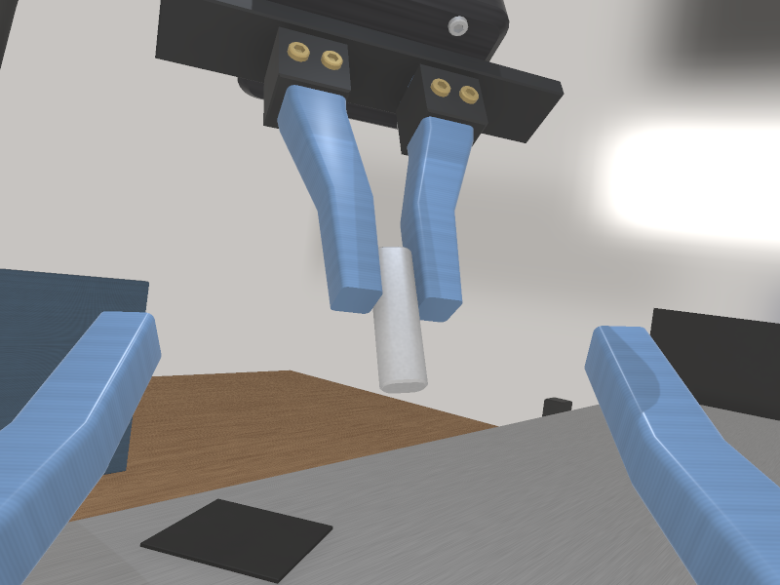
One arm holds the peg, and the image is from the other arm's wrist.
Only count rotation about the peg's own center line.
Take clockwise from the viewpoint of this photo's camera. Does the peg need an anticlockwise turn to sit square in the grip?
no

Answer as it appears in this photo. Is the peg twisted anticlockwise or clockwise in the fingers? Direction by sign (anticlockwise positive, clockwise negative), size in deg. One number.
17

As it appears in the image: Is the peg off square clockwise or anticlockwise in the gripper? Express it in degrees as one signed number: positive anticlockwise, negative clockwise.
17
